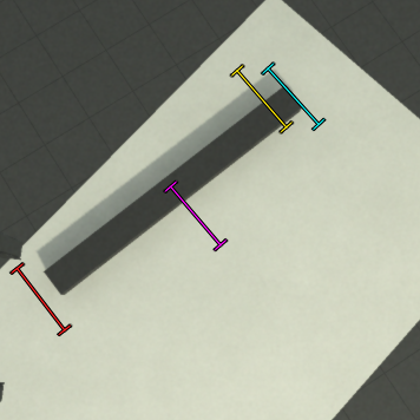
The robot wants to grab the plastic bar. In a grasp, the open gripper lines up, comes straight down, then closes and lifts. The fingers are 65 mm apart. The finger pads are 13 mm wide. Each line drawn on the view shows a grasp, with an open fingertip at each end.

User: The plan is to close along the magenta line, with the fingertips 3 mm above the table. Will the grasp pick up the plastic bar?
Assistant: No
